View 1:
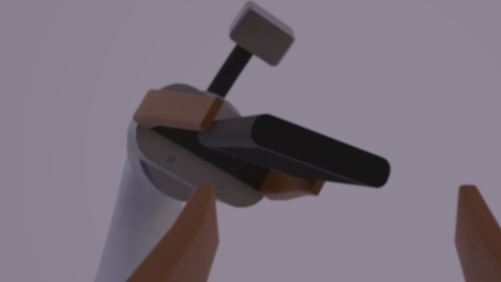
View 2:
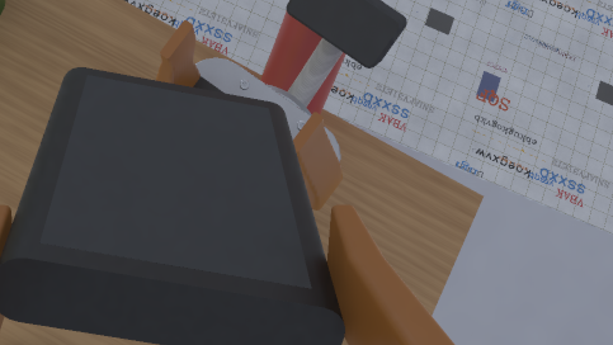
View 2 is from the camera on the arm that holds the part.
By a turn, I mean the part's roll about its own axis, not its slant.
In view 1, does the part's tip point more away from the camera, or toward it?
toward
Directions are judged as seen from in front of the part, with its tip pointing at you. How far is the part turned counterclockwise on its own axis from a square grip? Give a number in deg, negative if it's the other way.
11.1
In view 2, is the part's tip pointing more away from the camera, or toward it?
away
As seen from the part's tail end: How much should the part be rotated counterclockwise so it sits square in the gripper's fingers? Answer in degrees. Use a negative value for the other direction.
11.1
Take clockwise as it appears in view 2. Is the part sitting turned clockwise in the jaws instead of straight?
yes
